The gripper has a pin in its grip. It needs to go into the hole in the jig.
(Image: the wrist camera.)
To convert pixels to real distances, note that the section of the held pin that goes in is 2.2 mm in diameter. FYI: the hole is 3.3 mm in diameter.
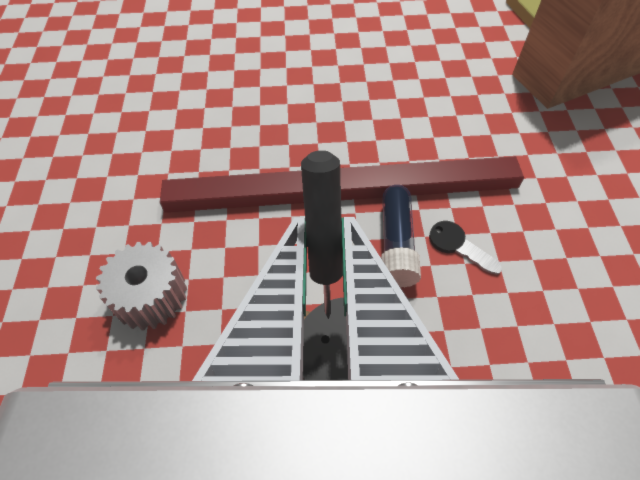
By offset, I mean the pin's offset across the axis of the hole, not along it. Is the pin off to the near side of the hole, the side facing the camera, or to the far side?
far
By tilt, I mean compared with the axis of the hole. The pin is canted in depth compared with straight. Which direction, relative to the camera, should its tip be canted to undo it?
Away from the camera
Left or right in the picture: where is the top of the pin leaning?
Left
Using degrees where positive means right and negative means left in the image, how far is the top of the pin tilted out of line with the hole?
-2.3°
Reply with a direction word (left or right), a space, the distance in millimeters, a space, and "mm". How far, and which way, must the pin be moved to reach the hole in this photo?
left 1.0 mm
